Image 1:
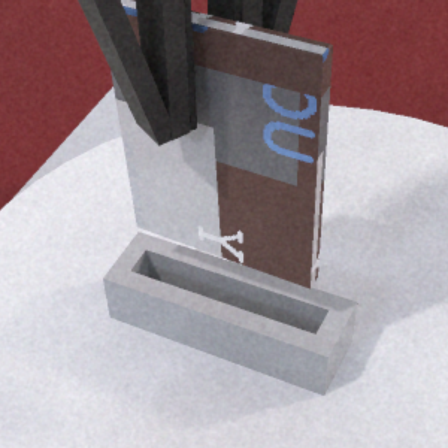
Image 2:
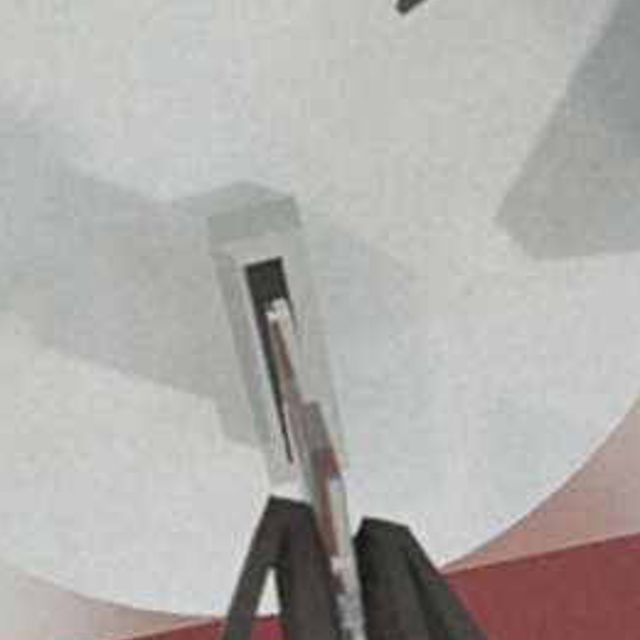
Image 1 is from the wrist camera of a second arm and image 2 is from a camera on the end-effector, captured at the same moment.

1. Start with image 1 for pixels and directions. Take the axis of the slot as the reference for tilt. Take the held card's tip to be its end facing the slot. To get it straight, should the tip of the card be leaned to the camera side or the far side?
Lean it 2° to the camera side.

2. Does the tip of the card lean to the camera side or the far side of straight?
It leans to the far side, by 2°.

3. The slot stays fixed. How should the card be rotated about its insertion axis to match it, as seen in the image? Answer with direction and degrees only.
counterclockwise 2 degrees

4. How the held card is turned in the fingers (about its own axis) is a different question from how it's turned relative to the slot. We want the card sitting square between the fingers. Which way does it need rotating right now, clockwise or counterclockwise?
It needs rotating clockwise, by 28°.

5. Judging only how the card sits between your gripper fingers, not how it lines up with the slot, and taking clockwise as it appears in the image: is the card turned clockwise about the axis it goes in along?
No

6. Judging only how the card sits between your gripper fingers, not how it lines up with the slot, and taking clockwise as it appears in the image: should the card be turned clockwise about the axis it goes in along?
Yes
